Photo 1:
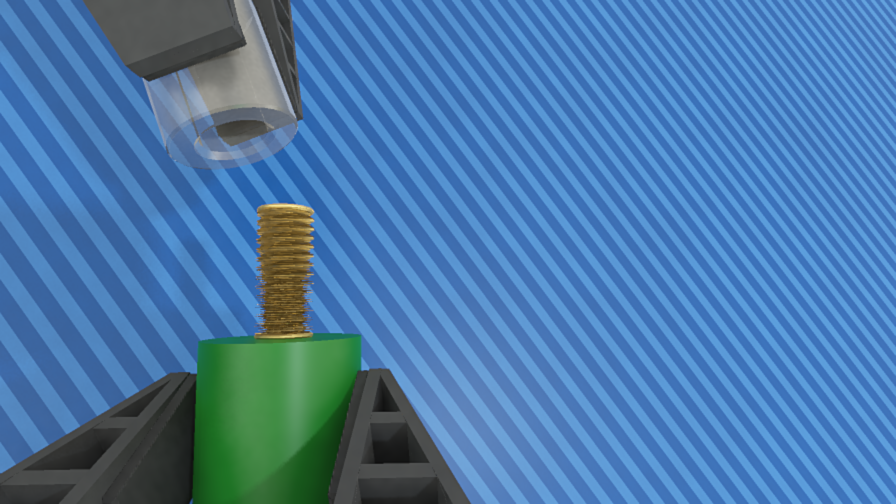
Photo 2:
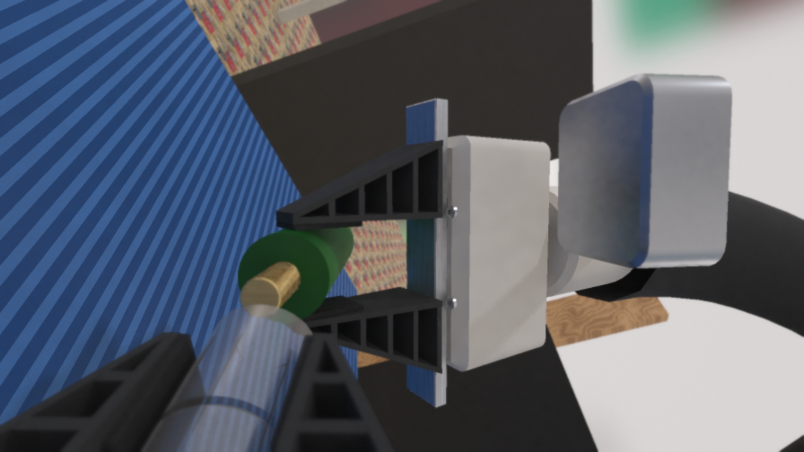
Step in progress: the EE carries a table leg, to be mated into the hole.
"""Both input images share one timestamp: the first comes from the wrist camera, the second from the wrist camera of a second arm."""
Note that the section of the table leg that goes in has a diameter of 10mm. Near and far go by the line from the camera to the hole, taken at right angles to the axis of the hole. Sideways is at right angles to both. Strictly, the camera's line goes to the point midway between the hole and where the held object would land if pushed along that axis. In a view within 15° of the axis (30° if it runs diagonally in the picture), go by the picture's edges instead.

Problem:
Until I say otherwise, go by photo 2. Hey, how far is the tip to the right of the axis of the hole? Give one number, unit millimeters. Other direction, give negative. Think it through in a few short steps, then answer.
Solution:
Tip at (259, 298), hole at (266, 344)
Gap along the axis ≈ 12.8 mm
Pushed straight in, it lands at (241, 334)
Its miss has a component of 26.7 px to the left
Scale that way ≈ 4.86 px/mm
Offset = 26.7 / 4.86 = 5.5 mm
Final answer: -5.5
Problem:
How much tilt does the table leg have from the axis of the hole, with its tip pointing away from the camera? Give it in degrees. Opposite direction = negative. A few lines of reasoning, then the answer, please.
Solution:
Tip at (259, 298)
50 mm back along its center line: (303, 261)
If it were straight, that would be at (303, 212)
The difference has a component of 40.9 px further from the camera
At about 2.52 px/mm, that's 40.9 / 2.52 = 16.2 mm
Its rear end leans asin(16.2 / 50) = 19° that way, so its tip points nearer to the camera
Final answer: -19
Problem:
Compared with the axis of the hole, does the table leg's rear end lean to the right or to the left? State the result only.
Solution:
Right
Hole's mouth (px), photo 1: (236, 141)
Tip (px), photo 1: (286, 208)
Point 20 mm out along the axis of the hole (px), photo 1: (274, 248)
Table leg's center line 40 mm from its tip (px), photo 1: (282, 442)
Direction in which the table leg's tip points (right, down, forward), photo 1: [-0.02, -0.99, 0.11]
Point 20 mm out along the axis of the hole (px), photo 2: (288, 290)
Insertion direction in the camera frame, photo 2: [0.00, 0.44, -0.90]
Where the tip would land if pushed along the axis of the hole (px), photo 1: (263, 144)
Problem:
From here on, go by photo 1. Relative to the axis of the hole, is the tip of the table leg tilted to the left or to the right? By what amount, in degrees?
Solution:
Right, 19°
